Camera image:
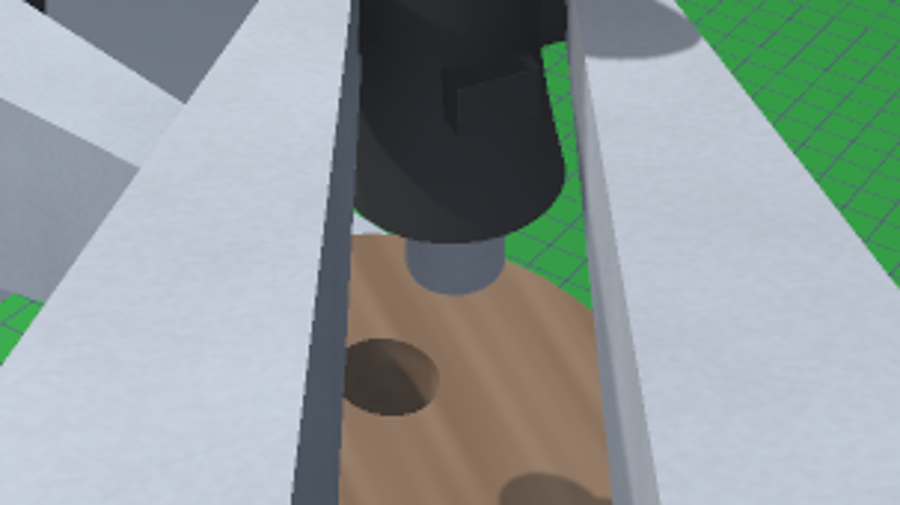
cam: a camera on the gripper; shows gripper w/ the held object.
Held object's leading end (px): (455, 263)
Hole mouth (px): (386, 376)
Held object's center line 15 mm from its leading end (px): (452, 130)
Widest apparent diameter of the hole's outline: 108 px
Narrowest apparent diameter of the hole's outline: 76 px
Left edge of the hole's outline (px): (333, 367)
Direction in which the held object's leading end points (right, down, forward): [0.01, 0.88, 0.47]
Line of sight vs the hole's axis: 47°
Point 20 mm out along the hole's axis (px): (412, 212)
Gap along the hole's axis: 16.5 mm
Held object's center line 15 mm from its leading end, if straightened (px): (477, 131)
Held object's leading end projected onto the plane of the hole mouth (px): (433, 397)

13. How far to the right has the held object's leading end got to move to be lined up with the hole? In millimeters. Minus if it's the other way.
-4.7

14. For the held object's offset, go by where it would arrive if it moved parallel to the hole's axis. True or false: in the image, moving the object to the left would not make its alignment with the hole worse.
True

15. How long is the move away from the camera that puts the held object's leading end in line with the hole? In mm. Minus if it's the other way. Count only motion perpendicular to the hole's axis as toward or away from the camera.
1.8

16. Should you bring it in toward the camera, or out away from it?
Out away from it

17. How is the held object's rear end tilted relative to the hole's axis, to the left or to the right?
Left

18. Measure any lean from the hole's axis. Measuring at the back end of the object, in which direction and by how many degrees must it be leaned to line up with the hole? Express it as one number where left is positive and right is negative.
-8°
